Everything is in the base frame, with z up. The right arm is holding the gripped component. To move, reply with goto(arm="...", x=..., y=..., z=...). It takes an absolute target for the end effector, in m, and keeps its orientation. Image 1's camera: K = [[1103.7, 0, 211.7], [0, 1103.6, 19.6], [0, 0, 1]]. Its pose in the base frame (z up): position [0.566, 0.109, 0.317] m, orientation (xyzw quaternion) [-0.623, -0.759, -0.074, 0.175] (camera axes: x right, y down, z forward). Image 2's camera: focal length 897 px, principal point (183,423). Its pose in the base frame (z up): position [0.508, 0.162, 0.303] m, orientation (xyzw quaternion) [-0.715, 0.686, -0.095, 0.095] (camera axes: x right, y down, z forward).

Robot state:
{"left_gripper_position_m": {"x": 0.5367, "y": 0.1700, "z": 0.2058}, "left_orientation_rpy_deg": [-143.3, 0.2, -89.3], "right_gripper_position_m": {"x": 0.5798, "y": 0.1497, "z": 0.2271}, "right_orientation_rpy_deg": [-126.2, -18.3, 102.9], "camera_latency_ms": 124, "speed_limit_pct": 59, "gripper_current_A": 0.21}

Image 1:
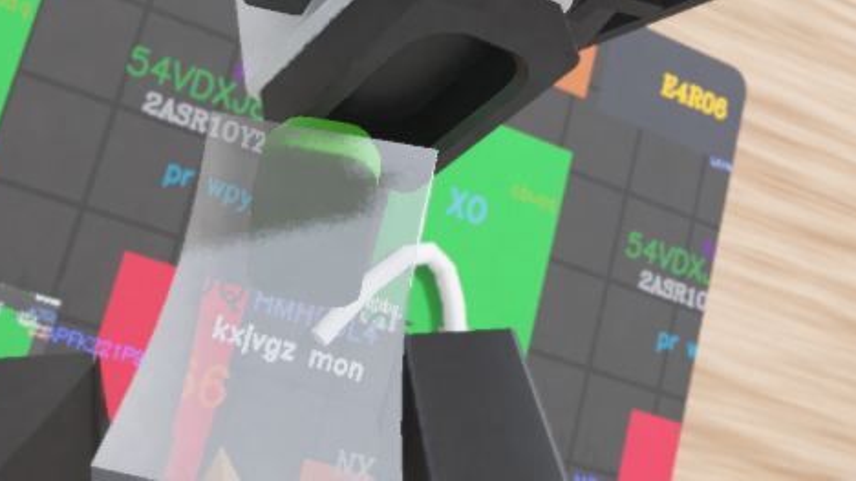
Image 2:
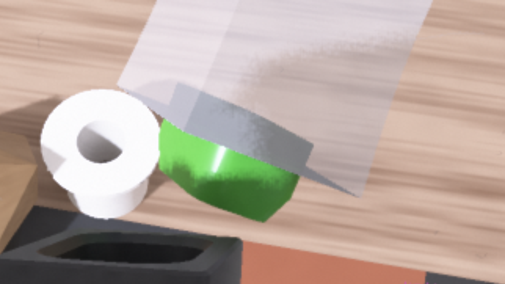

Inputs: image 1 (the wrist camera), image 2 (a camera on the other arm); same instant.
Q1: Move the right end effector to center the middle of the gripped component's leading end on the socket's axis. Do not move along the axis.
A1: goto(arm="right", x=0.5755, y=0.1581, z=0.2335)
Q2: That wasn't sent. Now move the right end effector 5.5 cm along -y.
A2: goto(arm="right", x=0.5798, y=0.0947, z=0.2271)
